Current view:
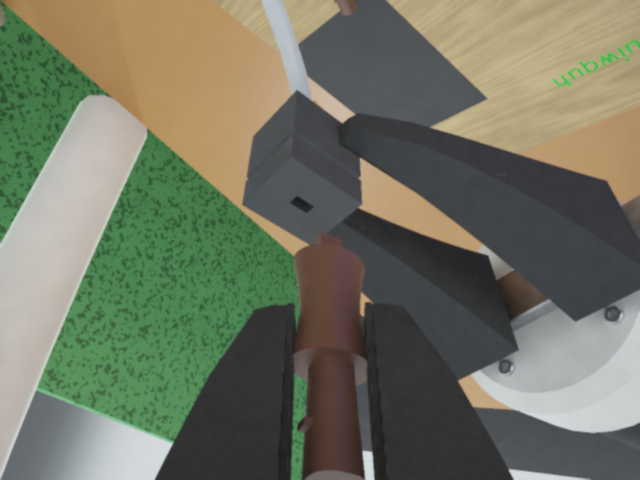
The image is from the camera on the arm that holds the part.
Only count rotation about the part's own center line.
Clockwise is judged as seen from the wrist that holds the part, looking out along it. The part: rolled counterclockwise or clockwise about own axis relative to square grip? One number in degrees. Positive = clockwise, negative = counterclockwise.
27
